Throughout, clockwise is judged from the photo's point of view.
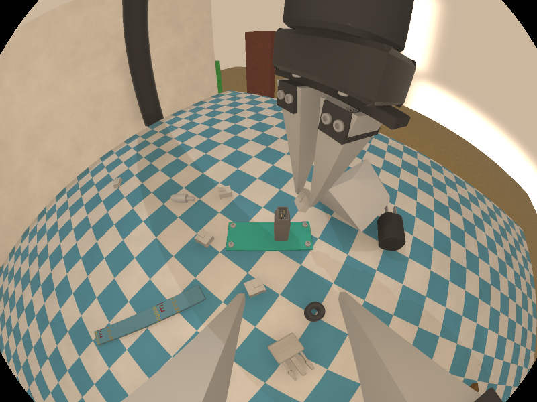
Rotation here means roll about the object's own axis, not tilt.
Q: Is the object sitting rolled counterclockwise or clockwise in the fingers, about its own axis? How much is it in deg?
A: Clockwise, 20°
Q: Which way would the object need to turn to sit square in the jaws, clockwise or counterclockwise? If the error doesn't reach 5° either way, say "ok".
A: Counterclockwise
